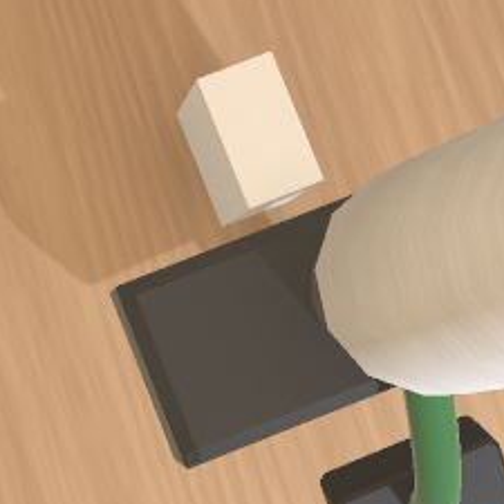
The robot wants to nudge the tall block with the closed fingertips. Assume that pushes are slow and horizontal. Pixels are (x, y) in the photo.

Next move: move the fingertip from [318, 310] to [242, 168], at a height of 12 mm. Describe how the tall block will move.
It slides along with almost no turn.
